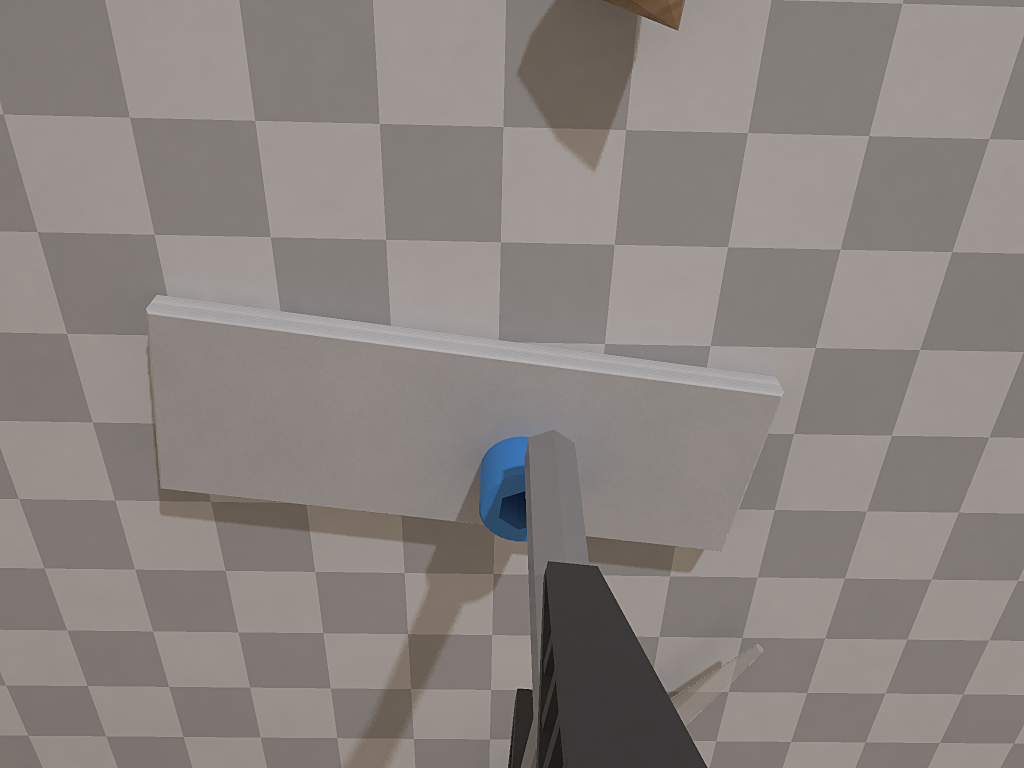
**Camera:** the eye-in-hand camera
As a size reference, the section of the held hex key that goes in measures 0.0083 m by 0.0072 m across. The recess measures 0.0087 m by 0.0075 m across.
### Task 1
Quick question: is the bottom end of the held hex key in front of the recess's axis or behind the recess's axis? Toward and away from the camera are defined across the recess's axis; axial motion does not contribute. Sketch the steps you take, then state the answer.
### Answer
Tip at [549, 448], recess at [522, 510]
Gap along the axis ≈ 2.8 mm
Pushed straight in, it lands at [548, 438]
Its miss has a component of 70.7 px toward the viewer
Scale that way ≈ 4.82 px/mm
Offset = 70.7 / 4.82 = 14.7 mm
Answer: In front

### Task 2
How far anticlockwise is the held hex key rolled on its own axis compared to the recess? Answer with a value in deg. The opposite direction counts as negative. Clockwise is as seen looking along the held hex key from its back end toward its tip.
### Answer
1
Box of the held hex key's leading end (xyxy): [528, 431, 570, 466]
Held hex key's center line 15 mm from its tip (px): [554, 514]
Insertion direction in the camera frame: [-0.01, -0.53, 0.85]
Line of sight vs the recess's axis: 41 degrees
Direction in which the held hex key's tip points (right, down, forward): [-0.01, -0.55, 0.84]
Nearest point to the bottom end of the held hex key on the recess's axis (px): [522, 521]
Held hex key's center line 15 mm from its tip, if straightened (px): [554, 512]
